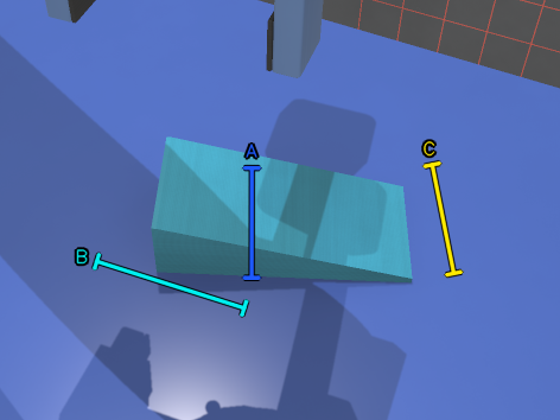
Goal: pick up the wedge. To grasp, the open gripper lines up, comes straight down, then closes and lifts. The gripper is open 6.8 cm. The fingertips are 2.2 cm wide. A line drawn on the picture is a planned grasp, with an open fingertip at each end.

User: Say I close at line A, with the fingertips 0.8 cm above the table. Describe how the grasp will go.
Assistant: It's held firmly, and lifts cleanly.
